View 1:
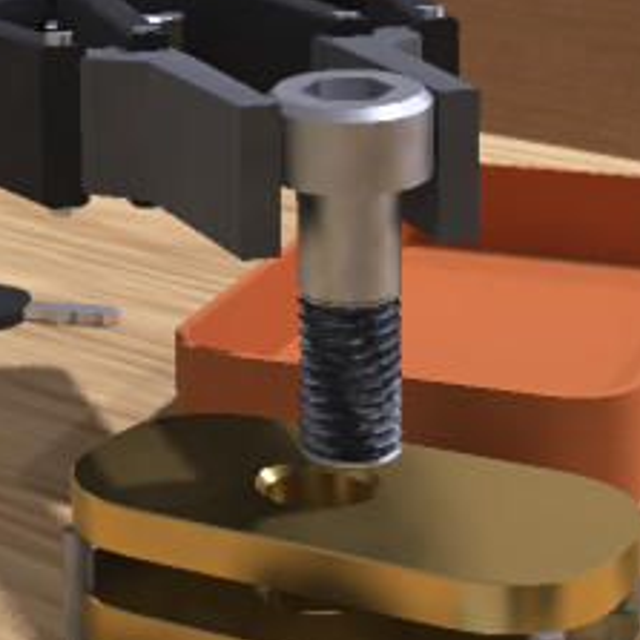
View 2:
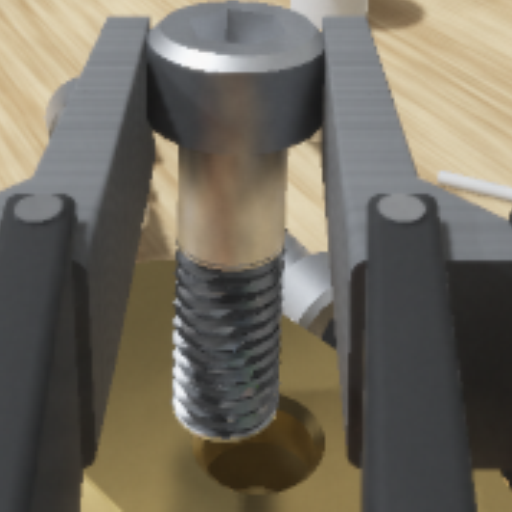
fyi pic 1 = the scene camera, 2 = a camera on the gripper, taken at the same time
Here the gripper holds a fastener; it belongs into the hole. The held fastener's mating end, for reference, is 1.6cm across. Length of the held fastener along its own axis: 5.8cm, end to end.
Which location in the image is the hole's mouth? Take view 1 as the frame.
(318, 483)
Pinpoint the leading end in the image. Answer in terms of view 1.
(350, 450)
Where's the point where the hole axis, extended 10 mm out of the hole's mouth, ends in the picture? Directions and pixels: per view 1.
(318, 423)
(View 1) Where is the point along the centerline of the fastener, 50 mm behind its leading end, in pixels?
(348, 142)
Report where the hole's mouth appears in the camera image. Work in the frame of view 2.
(258, 440)
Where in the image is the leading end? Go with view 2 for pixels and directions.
(225, 406)
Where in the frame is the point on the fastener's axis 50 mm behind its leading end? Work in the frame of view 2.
(236, 83)
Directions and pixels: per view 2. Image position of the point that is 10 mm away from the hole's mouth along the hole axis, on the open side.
(259, 380)
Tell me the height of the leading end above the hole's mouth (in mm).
5.2 mm
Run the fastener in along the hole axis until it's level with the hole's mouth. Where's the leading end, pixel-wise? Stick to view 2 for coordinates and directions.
(225, 436)
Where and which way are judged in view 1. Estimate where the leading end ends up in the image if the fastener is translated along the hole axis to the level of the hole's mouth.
(350, 481)
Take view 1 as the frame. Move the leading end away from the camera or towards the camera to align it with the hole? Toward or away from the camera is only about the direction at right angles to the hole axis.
Towards
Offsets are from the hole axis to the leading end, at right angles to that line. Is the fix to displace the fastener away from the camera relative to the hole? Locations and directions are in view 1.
No
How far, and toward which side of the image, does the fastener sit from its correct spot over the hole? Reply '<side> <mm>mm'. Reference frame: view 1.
right 4.9mm
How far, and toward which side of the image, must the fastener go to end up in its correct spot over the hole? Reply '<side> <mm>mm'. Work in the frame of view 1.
left 4.9mm
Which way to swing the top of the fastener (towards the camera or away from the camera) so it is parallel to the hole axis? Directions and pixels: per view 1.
Away
